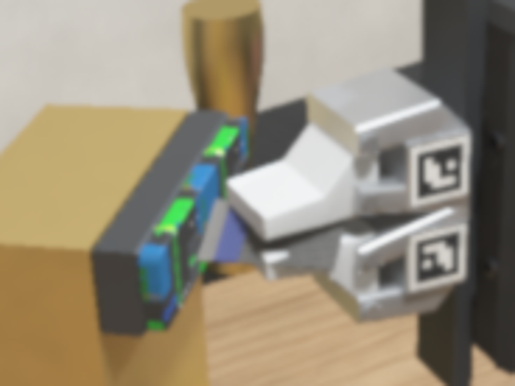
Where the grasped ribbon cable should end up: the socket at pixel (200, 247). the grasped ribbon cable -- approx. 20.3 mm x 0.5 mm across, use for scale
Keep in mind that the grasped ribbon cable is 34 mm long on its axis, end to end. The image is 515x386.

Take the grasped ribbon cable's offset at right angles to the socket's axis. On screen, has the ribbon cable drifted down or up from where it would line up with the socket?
Up
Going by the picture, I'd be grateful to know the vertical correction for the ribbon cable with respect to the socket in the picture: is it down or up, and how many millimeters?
Down, 4.8 mm
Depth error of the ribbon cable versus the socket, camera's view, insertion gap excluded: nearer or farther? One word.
nearer
